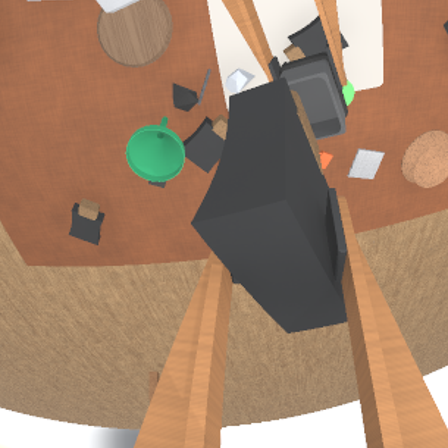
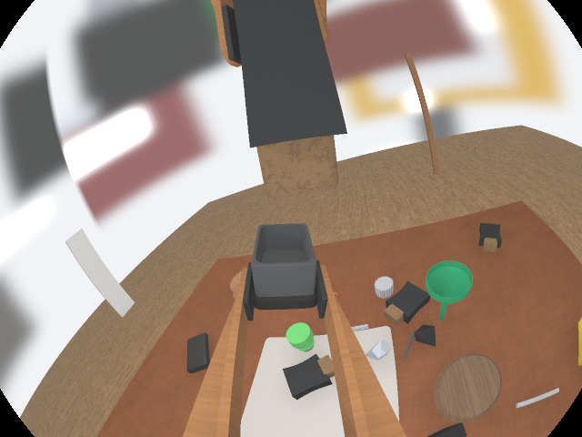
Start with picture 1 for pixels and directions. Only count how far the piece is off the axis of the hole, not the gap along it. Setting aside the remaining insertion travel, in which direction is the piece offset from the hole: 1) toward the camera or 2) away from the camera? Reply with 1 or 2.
1

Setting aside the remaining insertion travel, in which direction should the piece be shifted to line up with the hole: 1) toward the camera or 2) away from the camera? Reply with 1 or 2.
2

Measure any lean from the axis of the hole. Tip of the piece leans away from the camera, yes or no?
Yes

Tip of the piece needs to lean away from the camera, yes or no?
No

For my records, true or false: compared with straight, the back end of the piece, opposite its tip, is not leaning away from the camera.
True

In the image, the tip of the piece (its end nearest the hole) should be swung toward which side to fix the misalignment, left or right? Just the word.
right

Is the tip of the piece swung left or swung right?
It's swung left.

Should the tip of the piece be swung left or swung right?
It should be swung right.

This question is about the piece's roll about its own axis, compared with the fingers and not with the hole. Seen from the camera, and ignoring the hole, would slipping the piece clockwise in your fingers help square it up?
Yes

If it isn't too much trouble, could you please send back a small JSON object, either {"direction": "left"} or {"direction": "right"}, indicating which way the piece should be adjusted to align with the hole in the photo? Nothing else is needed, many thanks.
{"direction": "right"}
